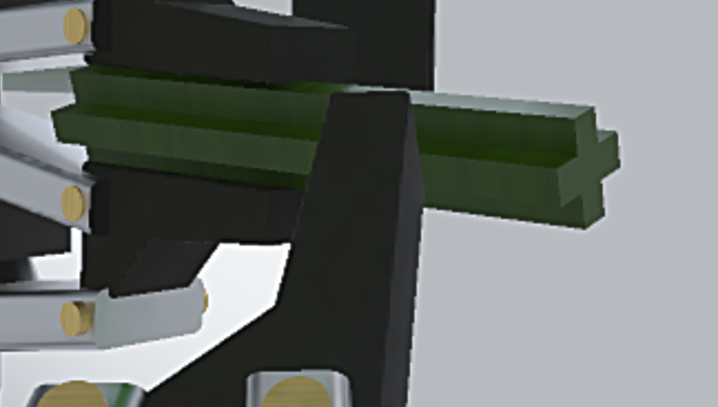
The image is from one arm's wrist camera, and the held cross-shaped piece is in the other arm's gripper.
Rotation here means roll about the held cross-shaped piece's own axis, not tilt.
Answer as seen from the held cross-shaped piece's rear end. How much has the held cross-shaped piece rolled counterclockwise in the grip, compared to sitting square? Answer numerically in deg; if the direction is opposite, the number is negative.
-16
